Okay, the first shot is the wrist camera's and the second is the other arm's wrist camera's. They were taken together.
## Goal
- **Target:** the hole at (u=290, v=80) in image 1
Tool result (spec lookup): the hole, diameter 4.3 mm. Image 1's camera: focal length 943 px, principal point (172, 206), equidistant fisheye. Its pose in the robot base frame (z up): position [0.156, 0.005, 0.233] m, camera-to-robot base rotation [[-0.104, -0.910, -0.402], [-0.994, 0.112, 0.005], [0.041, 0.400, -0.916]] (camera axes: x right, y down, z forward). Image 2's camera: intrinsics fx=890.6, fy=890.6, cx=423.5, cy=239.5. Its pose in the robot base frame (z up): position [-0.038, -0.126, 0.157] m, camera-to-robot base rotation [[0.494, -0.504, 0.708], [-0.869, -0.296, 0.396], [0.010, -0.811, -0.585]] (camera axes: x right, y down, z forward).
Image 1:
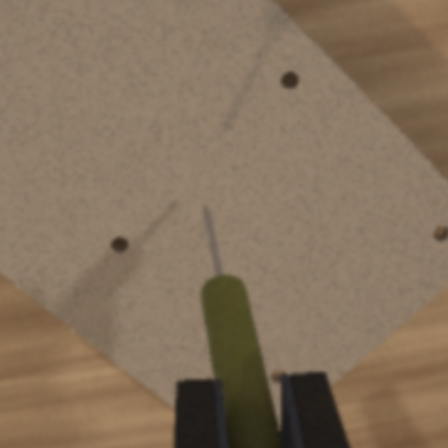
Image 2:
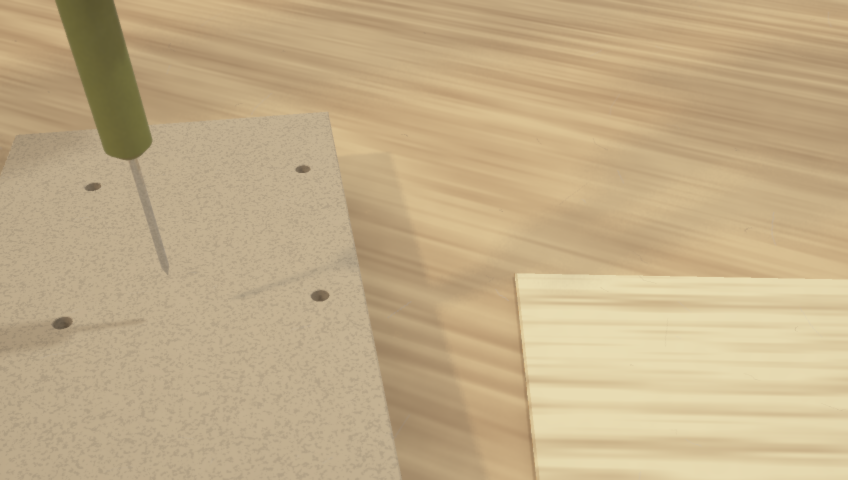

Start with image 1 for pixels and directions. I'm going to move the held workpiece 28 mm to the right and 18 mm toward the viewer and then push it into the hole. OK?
No. Tilt the held workpiece's back end 6.3 degrees toward the viewer, pivoting on its tip. Then make that move, and push it straight in.
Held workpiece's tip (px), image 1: (205, 206)
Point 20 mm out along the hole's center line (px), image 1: (304, 106)
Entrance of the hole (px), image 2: (320, 295)
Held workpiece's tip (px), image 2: (167, 274)
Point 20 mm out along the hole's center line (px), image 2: (314, 225)
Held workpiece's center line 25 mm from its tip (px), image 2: (140, 184)
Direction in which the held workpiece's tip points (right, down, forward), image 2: [0.03, 0.75, 0.67]
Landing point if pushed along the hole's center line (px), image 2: (176, 319)
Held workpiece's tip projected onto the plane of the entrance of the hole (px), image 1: (201, 184)
